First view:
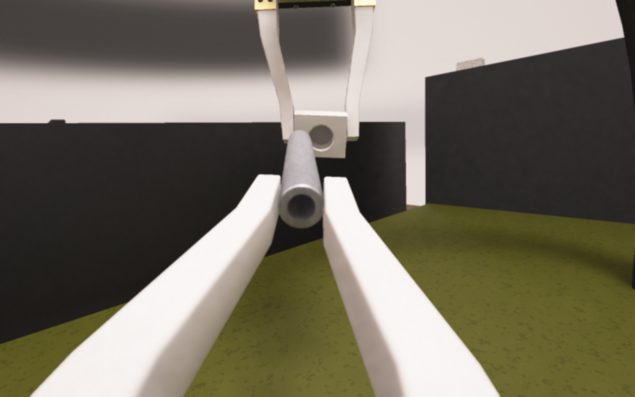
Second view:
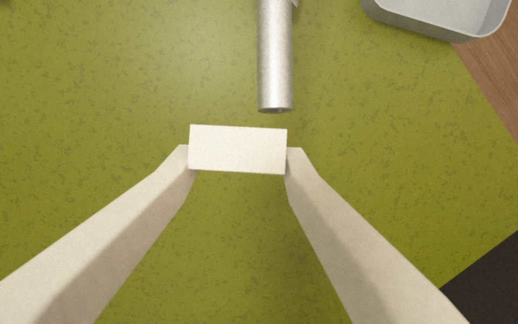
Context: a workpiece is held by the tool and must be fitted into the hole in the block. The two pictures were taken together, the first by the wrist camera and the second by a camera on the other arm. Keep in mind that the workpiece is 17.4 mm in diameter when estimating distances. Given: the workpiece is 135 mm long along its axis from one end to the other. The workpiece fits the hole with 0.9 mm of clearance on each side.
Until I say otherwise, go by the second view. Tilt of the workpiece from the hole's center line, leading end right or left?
Right
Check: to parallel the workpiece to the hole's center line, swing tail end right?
Yes
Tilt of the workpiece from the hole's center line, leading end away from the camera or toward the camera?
Away
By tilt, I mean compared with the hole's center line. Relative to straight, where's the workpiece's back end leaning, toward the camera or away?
It's leaning toward the camera.
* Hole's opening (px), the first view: [321, 137]
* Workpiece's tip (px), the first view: [299, 141]
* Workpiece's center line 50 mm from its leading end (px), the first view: [300, 156]
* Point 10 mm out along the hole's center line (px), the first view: [321, 140]
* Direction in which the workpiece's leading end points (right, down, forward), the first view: [-0.06, -0.34, 0.94]
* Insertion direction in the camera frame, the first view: [0.02, -0.40, 0.92]
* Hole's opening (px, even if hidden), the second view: [240, 133]
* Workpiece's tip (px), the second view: [275, 110]
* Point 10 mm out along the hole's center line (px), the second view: [242, 113]
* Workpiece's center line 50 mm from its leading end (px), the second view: [273, 9]
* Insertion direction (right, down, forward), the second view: [-0.06, 1.00, -0.06]
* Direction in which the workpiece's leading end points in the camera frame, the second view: [0.01, 1.00, 0.00]
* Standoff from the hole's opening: 12.2 mm
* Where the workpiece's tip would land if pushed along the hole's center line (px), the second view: [273, 135]
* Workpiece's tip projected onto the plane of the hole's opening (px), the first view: [300, 138]
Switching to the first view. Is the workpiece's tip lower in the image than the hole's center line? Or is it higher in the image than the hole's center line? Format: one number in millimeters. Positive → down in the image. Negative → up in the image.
0.1
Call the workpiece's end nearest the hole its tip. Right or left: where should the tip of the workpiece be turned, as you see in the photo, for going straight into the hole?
right
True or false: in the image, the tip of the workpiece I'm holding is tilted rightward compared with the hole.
False
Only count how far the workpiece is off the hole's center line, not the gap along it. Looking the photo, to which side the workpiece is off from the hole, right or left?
Left
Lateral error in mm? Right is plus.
-16.1 mm
